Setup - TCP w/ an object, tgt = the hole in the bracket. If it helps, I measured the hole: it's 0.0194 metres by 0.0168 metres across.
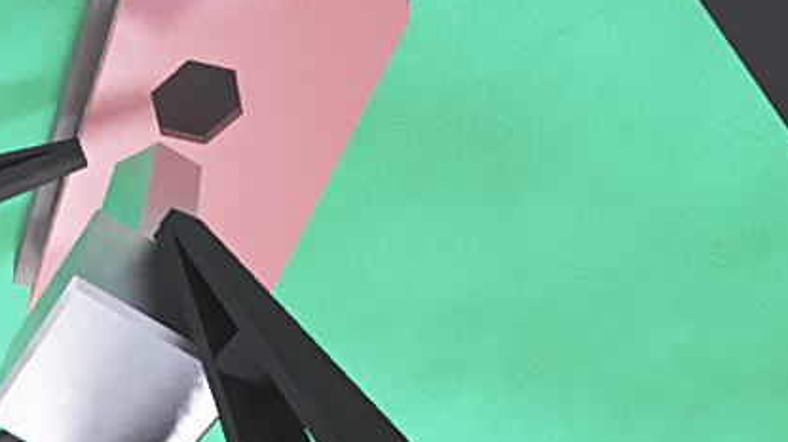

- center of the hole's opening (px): (197, 103)
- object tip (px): (157, 188)
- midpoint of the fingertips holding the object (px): (118, 307)
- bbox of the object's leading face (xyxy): [114, 143, 201, 230]
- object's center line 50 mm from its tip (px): (125, 332)
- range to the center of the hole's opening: 21.3 cm
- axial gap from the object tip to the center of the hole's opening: 36.9 mm
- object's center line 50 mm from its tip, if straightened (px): (186, 384)
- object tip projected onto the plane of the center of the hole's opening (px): (142, 90)

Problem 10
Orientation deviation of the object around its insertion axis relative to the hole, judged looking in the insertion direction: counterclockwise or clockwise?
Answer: clockwise

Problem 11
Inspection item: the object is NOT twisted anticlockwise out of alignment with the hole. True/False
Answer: True

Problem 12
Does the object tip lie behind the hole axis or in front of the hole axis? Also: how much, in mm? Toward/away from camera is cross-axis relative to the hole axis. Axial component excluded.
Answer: in front, 5.6 mm

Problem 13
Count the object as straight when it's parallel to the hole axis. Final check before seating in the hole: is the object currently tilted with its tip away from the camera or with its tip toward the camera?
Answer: It is tilted with its tip 11° away from the camera.
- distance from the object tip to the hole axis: 11.4 mm
